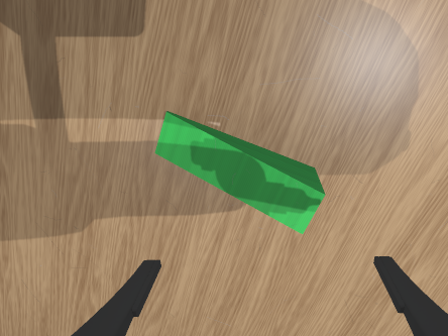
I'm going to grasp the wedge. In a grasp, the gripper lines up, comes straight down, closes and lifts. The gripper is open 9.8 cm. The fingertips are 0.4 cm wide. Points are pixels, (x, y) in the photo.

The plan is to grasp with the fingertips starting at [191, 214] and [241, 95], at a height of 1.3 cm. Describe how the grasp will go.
It's held firmly, and lifts cleanly.
